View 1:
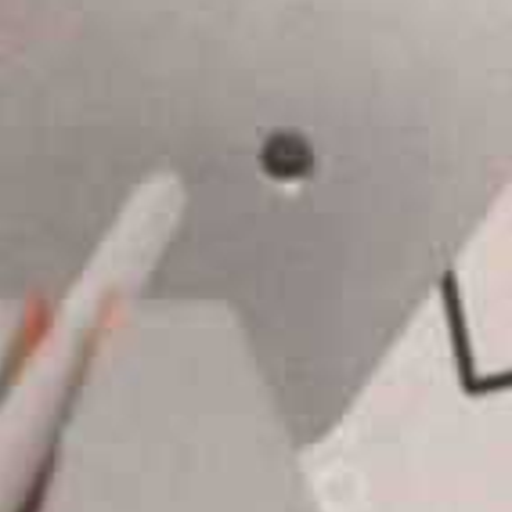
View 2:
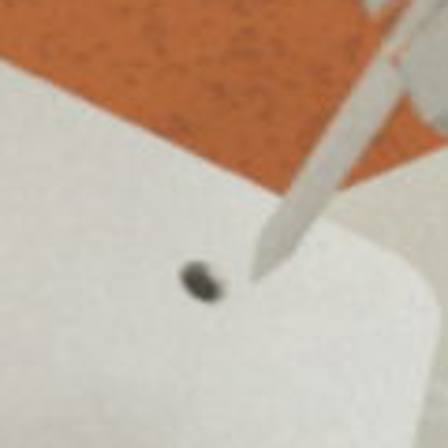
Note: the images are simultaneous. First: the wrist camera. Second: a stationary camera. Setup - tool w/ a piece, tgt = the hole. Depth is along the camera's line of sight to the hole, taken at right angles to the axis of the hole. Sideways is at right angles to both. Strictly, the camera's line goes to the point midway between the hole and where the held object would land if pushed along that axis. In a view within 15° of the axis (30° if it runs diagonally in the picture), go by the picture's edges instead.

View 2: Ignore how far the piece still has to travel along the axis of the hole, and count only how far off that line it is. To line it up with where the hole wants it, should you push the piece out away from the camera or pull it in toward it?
Push out
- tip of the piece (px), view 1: (174, 176)
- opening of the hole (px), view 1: (283, 160)
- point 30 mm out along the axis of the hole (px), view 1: (217, 316)
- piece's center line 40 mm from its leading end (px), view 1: (24, 429)
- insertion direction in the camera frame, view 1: [0.00, -0.34, 0.94]
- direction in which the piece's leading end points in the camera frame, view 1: [0.00, -0.34, 0.94]
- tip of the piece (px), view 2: (251, 281)
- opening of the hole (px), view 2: (203, 282)
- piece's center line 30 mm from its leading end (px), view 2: (416, 32)
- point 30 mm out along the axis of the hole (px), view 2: (354, 45)
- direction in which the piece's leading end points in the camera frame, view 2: [-0.36, 0.57, 0.74]
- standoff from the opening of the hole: 8 mm
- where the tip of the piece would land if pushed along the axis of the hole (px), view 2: (212, 340)
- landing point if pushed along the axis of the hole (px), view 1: (194, 141)
